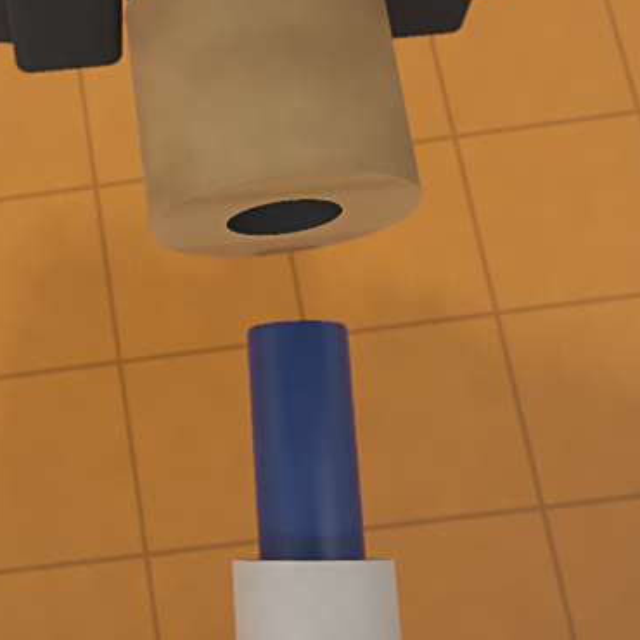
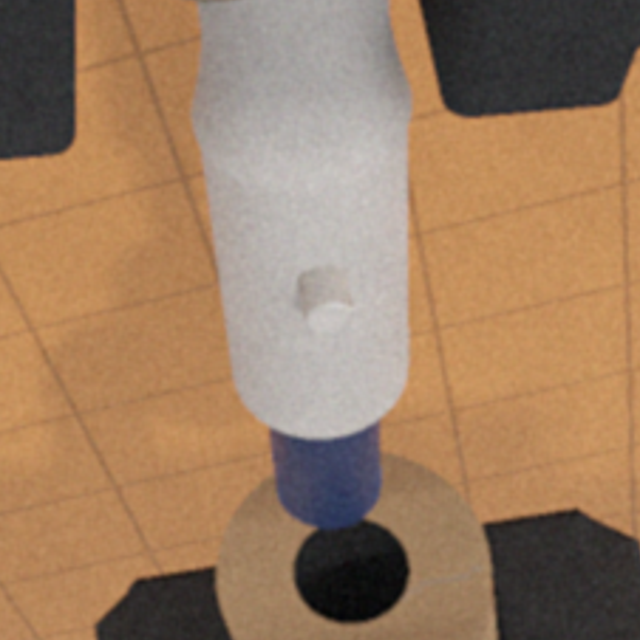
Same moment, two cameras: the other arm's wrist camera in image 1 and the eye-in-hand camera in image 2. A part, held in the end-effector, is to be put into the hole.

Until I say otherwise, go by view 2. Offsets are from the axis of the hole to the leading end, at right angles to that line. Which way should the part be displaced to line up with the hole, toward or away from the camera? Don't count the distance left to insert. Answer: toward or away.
toward
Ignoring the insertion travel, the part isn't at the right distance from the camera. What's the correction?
Bring it closer to the camera.
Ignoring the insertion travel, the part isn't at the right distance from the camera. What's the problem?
It's too far from the camera.
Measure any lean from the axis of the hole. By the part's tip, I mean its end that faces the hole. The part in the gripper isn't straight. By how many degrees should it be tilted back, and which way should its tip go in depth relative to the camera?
4°, tip away from the camera
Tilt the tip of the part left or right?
Right
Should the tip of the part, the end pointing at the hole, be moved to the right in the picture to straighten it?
Yes
